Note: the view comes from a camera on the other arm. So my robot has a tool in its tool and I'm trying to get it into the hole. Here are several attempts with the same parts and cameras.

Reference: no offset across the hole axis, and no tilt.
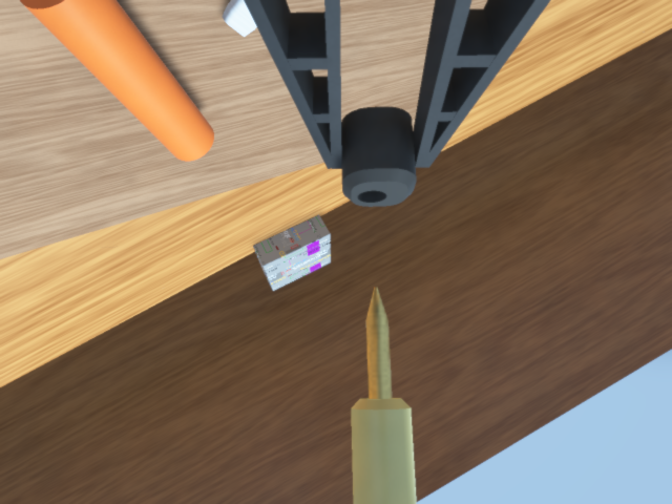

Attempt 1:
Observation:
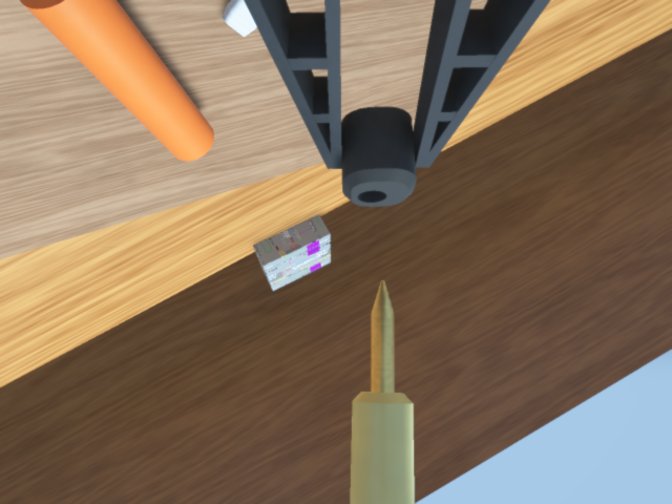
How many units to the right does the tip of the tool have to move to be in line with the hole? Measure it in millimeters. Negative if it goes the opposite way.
-2
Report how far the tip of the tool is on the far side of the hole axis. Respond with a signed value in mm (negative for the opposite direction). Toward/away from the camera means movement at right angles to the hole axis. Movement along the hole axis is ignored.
-2
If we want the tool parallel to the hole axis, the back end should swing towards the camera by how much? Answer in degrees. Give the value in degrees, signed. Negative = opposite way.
0
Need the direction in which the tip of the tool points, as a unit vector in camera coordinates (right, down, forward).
[0.03, -0.96, 0.28]

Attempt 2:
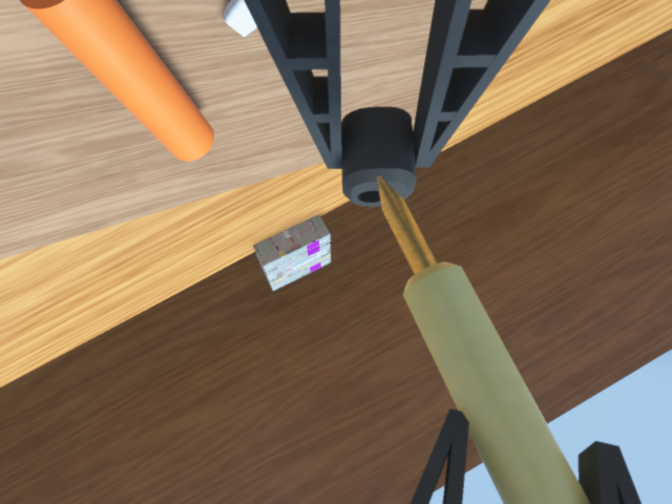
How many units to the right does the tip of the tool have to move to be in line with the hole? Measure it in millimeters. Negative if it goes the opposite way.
-2
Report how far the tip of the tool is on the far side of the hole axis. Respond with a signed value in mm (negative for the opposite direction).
-12
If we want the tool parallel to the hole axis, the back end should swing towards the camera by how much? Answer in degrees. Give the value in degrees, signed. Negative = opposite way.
-4
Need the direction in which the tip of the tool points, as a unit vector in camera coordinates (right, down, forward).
[-0.37, -0.86, 0.36]

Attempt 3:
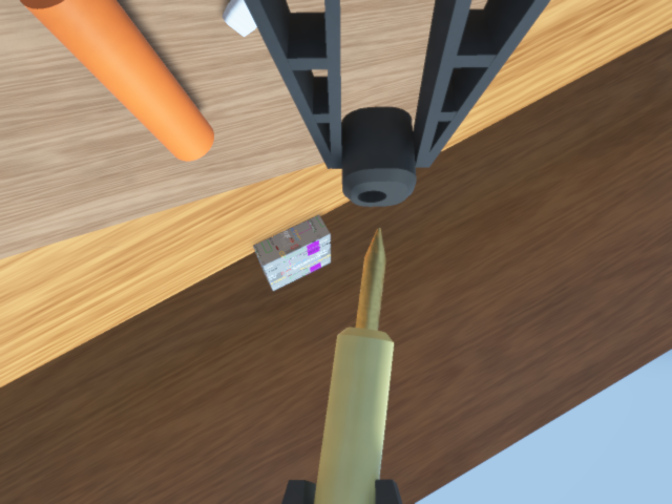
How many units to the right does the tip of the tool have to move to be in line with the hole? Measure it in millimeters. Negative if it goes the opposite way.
-1
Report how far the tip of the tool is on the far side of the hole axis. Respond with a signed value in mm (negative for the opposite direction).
-1
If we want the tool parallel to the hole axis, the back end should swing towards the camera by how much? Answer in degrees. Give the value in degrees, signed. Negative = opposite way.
1
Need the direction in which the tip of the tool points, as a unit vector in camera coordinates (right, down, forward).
[0.14, -0.96, 0.25]

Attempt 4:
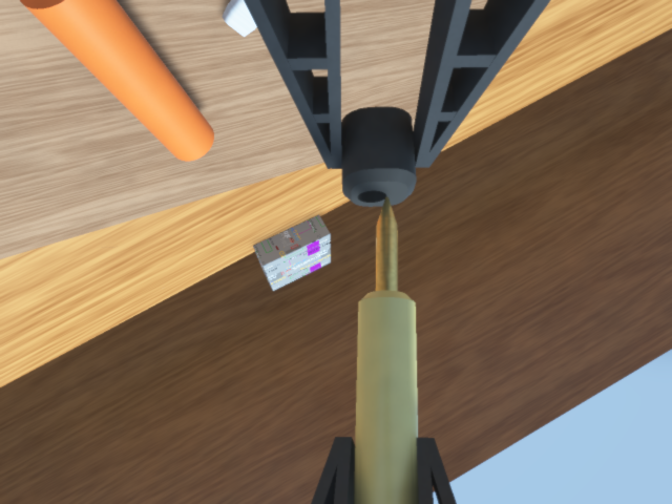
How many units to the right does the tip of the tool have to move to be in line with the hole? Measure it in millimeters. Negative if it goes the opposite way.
-4
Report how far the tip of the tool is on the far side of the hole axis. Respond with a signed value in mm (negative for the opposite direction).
0
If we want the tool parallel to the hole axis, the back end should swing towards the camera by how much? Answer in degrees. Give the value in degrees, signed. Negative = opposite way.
-2
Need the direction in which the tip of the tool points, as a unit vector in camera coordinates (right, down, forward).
[0.04, -0.95, 0.32]

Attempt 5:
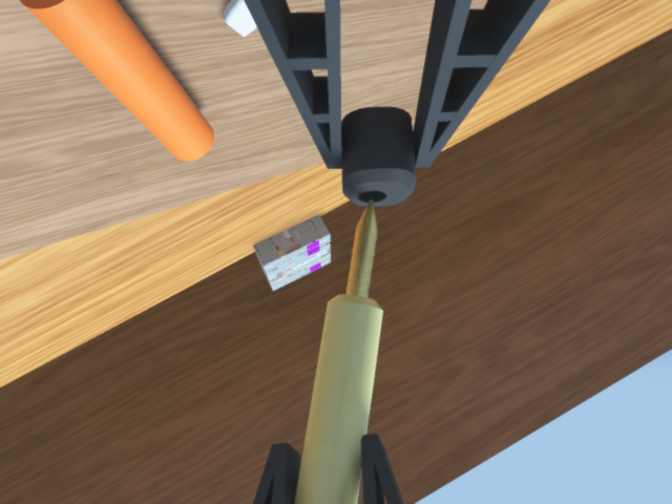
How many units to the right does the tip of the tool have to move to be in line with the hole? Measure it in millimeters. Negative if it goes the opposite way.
0
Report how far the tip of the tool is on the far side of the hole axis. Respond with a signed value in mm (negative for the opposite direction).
-1
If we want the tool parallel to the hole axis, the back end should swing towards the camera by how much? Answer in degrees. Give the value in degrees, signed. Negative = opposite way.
1
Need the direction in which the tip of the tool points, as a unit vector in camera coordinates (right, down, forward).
[0.16, -0.96, 0.24]

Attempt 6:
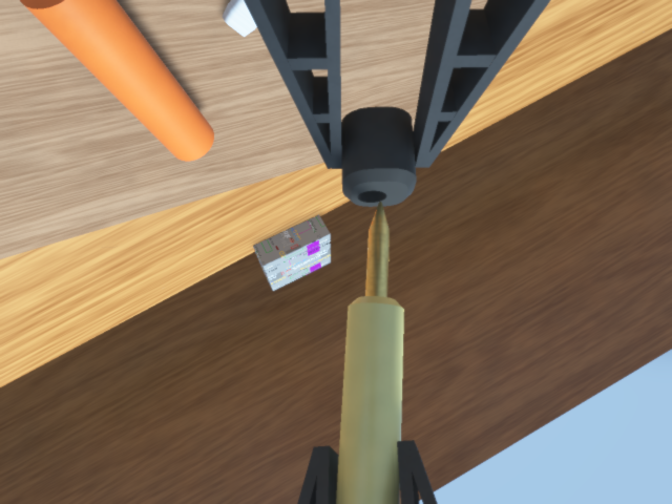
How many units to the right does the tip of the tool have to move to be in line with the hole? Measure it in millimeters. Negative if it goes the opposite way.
-2
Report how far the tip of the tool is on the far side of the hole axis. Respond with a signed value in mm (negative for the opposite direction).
0
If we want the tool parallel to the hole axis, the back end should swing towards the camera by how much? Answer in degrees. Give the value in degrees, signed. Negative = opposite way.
-1
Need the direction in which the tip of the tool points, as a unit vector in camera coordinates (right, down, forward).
[0.07, -0.95, 0.30]

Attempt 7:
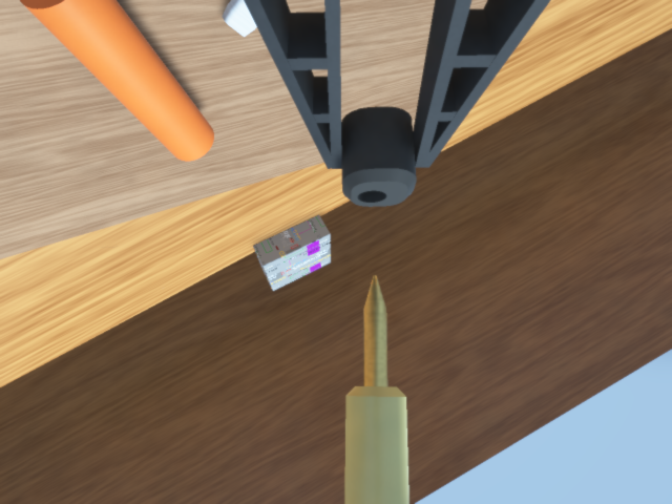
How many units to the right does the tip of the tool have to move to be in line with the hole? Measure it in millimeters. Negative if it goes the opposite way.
0
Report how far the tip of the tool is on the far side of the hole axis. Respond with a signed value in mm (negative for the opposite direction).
-1
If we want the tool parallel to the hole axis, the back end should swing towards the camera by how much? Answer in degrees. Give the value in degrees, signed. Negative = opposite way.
-1
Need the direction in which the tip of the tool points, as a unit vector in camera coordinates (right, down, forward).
[0.02, -0.95, 0.30]
